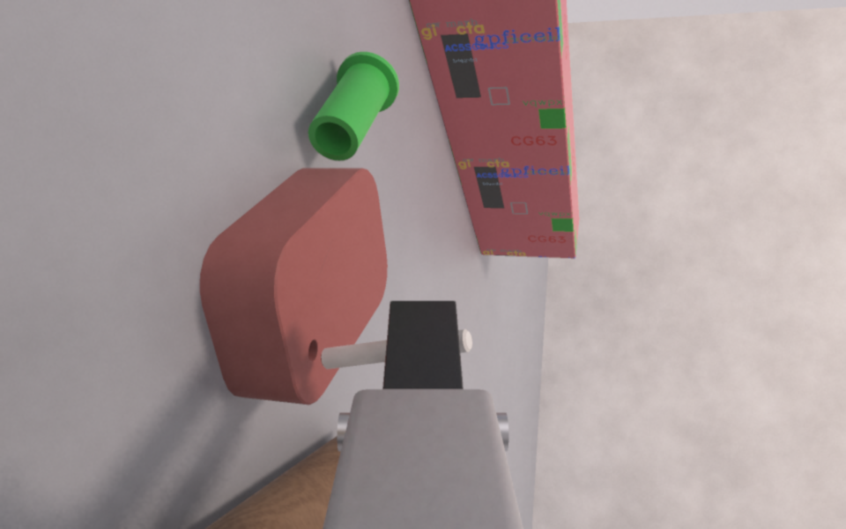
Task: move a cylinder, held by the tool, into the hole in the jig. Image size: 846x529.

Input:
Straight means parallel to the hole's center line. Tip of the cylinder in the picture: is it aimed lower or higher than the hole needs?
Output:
lower
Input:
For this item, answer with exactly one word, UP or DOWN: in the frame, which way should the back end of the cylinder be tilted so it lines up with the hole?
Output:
DOWN
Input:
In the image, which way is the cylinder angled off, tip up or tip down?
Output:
Tip down
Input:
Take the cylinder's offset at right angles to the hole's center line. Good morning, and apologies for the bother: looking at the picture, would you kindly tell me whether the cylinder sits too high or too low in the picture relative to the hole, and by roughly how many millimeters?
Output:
Too low, by 1.5 mm
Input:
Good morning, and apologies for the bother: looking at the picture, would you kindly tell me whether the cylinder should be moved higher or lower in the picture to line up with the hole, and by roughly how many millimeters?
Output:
Higher, by 1.5 mm
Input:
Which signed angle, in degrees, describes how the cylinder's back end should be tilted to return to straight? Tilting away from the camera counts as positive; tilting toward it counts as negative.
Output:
+8°
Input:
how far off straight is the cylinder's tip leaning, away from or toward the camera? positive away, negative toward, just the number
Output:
+8°
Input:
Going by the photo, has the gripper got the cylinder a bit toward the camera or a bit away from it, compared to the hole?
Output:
A bit toward the camera, 1.8 mm.
